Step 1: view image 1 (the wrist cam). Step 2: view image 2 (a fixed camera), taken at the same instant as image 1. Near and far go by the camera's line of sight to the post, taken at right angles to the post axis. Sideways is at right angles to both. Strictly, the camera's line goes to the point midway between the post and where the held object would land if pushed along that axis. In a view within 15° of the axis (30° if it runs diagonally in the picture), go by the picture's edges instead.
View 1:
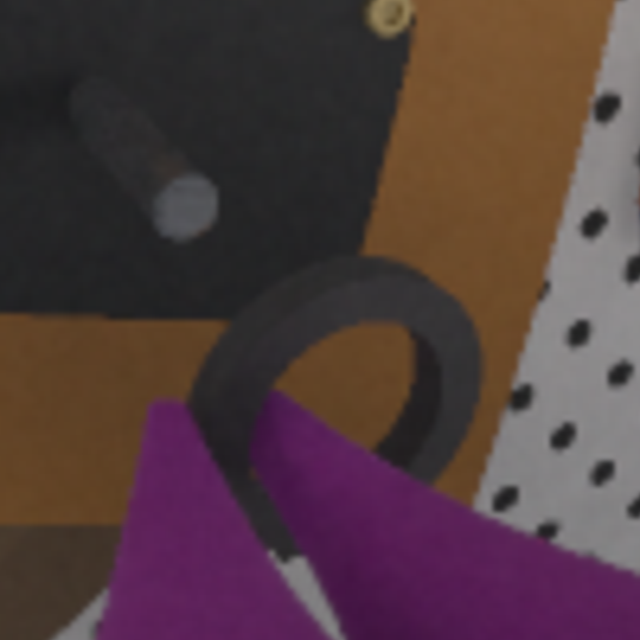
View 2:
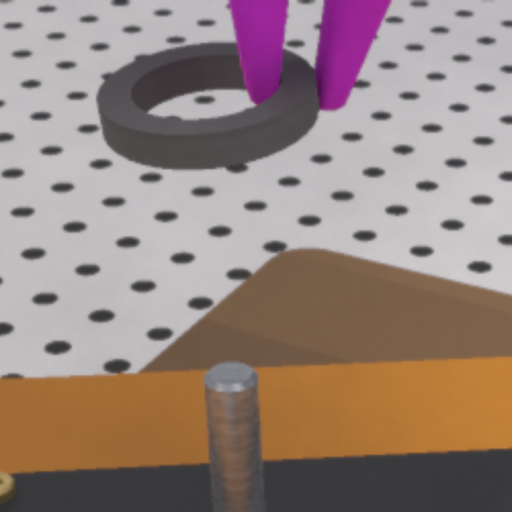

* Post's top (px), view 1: [188, 210]
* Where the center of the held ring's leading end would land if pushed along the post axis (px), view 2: [226, 361]
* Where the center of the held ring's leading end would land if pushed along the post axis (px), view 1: [186, 237]
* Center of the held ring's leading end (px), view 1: [322, 395]
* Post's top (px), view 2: [230, 372]
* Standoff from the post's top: 35.4 mm
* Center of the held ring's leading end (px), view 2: [211, 121]
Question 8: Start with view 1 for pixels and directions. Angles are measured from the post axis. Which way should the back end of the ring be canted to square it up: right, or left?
It should be canted left.
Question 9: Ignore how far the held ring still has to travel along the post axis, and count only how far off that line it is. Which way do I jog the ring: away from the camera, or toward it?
toward
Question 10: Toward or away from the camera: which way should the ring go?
Toward the camera
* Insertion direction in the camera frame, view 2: [-0.03, 0.82, 0.58]
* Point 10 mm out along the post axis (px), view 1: [222, 248]
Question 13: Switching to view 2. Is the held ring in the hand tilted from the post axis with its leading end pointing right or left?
Right
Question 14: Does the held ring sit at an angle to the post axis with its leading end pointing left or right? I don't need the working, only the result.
Right
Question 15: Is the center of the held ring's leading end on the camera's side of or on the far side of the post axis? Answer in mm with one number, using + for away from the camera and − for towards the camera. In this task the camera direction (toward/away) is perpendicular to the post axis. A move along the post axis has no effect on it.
3.1
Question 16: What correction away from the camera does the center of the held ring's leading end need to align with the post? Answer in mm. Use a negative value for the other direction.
-3.1
